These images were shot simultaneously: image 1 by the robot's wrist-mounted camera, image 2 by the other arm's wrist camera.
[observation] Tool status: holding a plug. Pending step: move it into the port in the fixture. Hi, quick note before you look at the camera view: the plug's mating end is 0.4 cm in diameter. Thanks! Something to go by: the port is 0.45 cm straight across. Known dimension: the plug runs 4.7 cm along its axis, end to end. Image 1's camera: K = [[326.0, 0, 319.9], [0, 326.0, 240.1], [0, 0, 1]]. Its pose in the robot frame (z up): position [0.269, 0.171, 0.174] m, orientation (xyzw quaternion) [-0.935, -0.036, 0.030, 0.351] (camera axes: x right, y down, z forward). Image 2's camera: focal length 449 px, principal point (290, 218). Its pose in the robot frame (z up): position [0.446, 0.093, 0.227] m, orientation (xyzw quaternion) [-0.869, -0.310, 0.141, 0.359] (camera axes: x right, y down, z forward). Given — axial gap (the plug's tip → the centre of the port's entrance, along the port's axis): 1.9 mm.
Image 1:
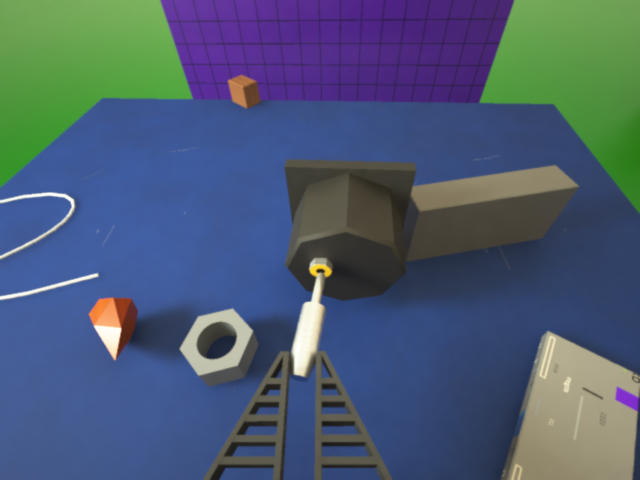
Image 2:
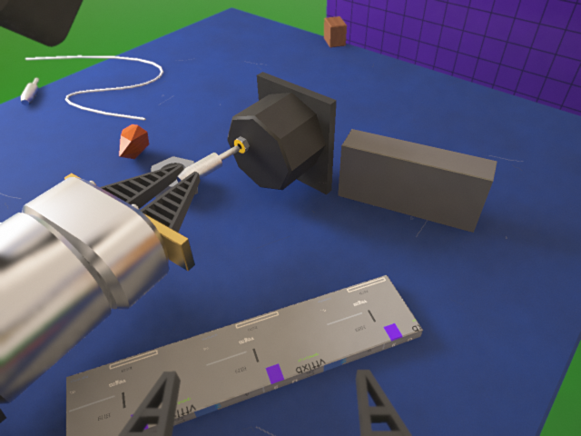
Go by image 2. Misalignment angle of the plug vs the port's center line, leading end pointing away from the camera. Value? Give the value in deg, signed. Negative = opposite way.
-4
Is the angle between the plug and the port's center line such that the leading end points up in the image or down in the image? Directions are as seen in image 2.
Down
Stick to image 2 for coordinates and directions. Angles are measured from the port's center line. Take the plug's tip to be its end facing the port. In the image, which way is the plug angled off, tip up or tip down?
Tip down
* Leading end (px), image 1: (321, 274)
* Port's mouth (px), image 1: (320, 271)
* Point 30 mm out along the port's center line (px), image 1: (314, 330)
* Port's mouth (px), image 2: (239, 146)
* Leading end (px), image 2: (238, 147)
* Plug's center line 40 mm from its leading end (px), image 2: (189, 175)
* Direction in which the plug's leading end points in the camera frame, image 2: [0.71, -0.51, 0.49]
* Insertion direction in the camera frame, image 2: [0.64, -0.55, 0.54]
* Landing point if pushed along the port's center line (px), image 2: (240, 146)
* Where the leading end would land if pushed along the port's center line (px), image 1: (322, 271)
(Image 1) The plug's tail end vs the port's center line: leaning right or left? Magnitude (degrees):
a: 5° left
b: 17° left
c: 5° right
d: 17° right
a
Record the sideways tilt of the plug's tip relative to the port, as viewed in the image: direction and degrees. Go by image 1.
Right, 5°
